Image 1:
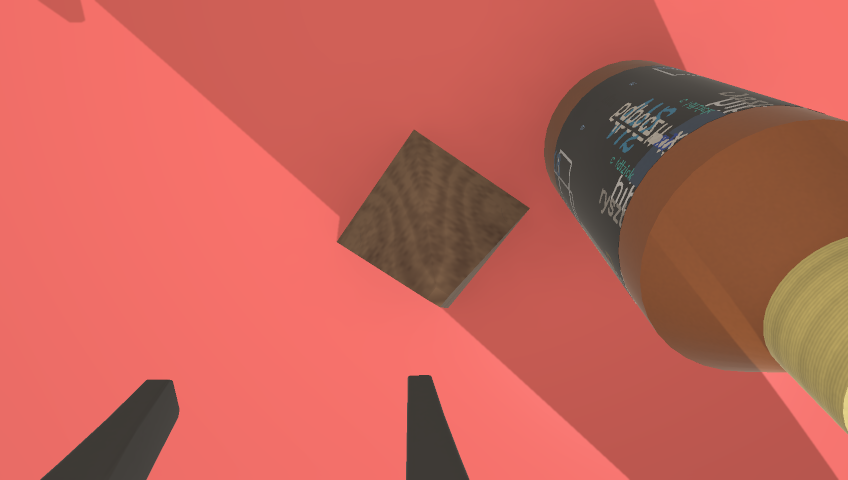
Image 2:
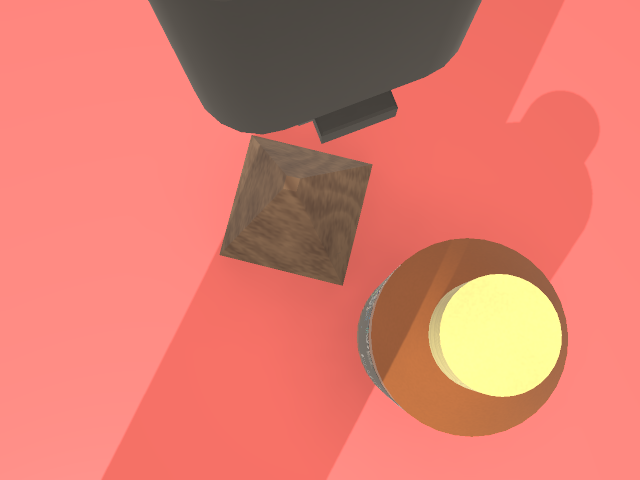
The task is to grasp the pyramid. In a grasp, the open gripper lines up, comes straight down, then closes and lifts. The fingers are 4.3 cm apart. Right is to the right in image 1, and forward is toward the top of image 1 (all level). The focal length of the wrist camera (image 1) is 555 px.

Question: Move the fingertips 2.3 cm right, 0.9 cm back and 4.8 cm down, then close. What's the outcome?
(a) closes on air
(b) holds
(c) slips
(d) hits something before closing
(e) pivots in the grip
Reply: a

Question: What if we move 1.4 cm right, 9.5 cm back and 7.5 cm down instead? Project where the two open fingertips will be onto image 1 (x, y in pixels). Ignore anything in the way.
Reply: (336, 462) and (449, 460)
